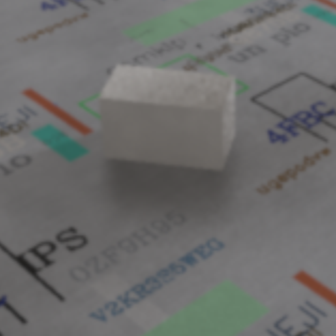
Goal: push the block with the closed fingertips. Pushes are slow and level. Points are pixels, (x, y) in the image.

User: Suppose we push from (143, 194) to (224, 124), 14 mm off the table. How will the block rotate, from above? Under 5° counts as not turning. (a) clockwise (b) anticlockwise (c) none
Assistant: b
